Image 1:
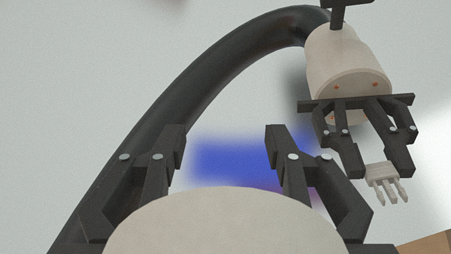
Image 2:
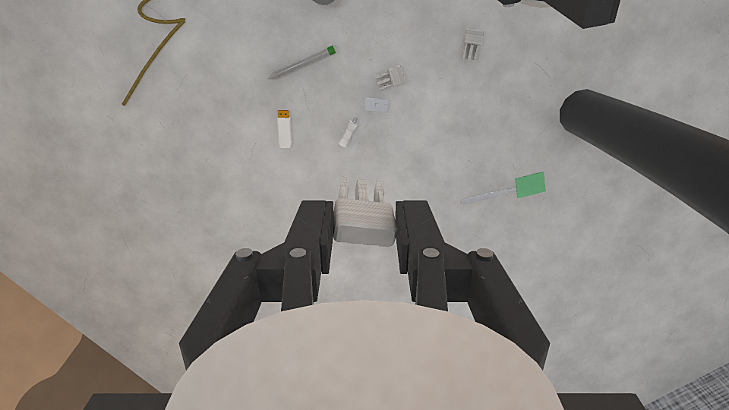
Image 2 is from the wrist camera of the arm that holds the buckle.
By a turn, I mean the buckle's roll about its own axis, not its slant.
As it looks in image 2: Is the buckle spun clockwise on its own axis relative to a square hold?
Yes
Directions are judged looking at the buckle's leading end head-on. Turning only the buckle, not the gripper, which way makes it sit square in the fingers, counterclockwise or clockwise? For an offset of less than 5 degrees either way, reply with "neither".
Clockwise
